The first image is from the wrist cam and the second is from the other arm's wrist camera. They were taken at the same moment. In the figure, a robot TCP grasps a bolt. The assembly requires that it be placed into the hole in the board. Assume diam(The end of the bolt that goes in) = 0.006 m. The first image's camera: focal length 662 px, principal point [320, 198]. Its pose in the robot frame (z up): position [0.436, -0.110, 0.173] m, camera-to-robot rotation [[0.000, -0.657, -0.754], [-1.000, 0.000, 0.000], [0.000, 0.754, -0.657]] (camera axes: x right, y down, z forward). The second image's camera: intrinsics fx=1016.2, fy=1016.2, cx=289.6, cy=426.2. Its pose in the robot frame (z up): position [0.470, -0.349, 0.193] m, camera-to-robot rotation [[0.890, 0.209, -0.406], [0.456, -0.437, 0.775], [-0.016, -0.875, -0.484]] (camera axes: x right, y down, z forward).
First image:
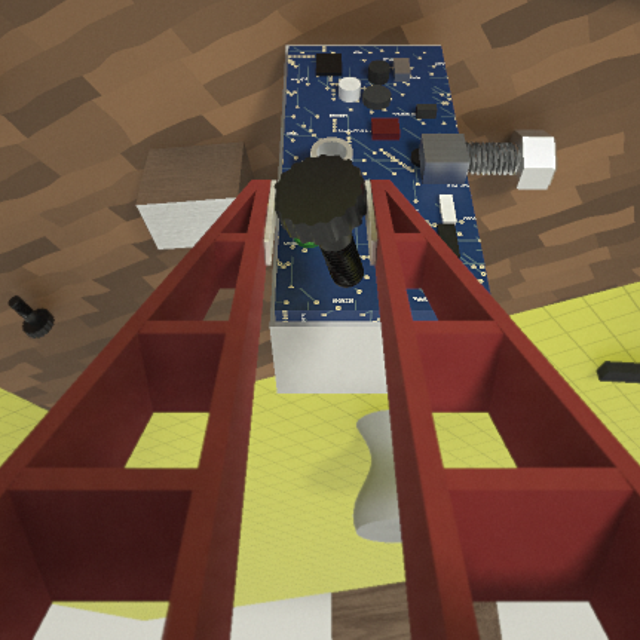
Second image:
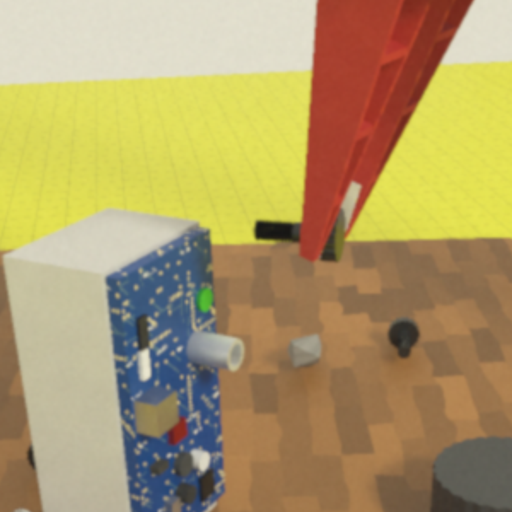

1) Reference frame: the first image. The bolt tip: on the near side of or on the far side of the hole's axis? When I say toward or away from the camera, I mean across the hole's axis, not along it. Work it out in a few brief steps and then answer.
The first image: tip at [348, 274], hole at [331, 151]
The second image: tip at [256, 229], hole at [235, 354]
Let g be the gap along the axis, d the offset away from the first image's camera, and s the offset to the right in the first image
s ≈ 4.1 mm
In the first image it looks -21.7 mm out along the axis: 0.71 g + 0.71 d - 0.01 s = -21.7
In the second image it looks -34.5 mm across the axis (down is positive): 0.9 d + 0.44 s = -34.5
Solving: g = 9.8 mm, d = -40.3 mm
Answer: near side
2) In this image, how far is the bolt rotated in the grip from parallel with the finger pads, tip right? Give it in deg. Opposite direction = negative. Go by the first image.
13
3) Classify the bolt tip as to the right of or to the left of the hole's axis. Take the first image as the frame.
right
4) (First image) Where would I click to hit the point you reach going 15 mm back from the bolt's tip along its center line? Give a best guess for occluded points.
[329, 222]
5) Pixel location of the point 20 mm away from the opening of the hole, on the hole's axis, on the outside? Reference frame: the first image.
[333, 83]
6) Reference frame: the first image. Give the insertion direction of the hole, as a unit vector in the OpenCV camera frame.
[0.00, 0.66, 0.75]
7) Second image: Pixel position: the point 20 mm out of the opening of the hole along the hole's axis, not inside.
[295, 367]
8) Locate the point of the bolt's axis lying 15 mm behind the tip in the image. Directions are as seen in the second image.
[309, 233]
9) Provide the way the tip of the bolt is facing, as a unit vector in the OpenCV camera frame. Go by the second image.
[-0.97, -0.11, 0.21]
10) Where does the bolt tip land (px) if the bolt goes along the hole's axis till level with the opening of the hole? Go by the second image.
[225, 225]
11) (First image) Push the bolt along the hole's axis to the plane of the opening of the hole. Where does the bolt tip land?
[346, 303]
